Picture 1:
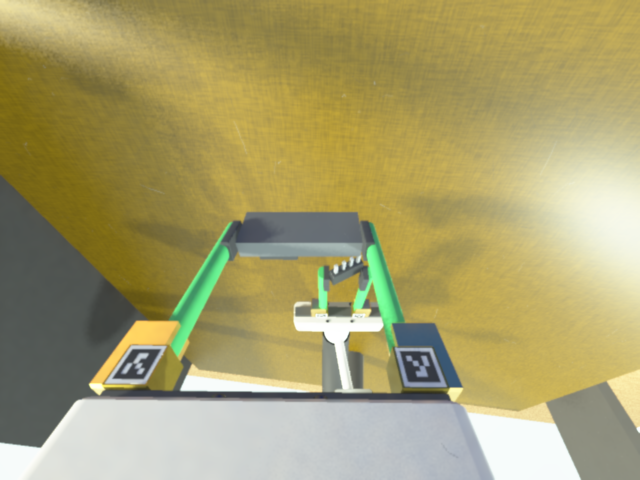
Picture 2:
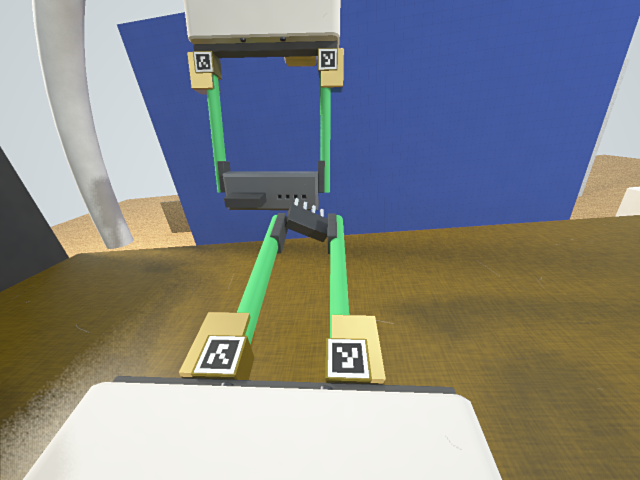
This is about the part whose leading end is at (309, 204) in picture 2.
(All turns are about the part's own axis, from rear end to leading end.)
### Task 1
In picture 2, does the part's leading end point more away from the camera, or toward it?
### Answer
Away
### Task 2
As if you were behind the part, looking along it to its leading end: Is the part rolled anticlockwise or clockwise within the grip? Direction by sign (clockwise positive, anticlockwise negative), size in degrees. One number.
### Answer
27.5
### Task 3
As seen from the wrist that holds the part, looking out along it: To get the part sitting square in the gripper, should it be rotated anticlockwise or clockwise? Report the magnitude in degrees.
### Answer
Anticlockwise, 27.5°
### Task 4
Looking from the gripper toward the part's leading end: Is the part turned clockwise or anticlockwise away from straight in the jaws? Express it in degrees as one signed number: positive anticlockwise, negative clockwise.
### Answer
-27.5
